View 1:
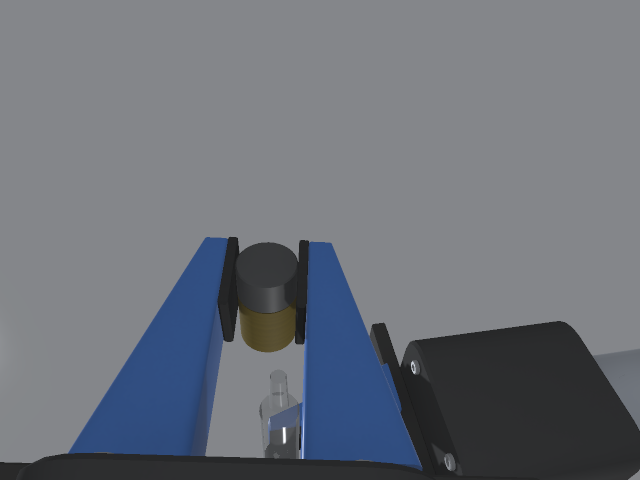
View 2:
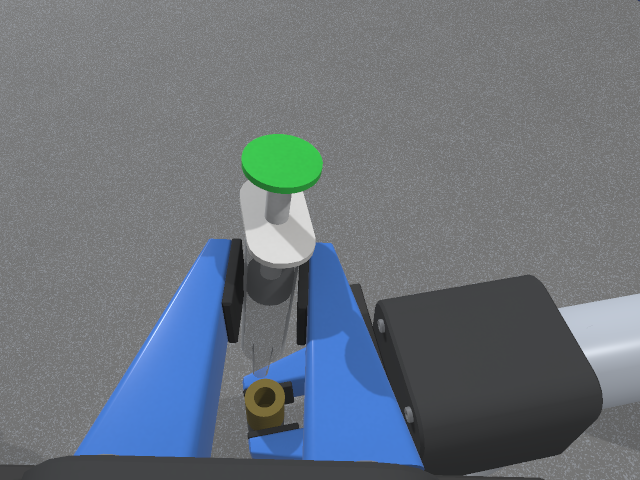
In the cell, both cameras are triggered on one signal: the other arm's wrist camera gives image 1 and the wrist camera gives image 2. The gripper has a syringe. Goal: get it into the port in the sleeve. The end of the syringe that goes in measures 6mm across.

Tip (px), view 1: [278, 376]
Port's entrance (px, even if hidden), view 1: [268, 329]
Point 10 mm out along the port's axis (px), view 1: [269, 351]
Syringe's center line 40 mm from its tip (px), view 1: [280, 447]
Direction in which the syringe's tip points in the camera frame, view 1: [0.03, -0.77, -0.64]
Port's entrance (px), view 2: [264, 397]
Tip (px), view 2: [260, 370]
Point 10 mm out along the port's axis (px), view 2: [264, 384]
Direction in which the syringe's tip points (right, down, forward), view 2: [-0.14, 0.65, 0.75]
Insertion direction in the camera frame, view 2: [-0.06, 0.66, 0.75]
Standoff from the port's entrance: 24 mm
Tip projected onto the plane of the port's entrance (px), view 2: [262, 404]
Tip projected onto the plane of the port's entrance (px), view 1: [278, 325]
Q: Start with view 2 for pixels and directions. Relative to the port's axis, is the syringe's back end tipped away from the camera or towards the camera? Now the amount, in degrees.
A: Towards, 1°
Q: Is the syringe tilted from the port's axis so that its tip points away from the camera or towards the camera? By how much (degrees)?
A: Away, 1°
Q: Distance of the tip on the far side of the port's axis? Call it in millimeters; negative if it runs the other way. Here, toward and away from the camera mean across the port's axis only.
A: -2
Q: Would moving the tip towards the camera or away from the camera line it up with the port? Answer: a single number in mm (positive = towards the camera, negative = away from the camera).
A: -2
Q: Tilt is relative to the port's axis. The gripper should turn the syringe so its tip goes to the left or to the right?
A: So the tip goes to the right.
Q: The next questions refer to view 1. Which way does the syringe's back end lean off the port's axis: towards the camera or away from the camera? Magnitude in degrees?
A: Towards, 4°
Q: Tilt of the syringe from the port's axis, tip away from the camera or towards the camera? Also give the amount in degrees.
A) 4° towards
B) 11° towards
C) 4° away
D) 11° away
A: C
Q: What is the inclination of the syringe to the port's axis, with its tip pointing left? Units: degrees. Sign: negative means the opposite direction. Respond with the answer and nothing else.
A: 1
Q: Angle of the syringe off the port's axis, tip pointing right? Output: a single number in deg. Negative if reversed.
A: -1
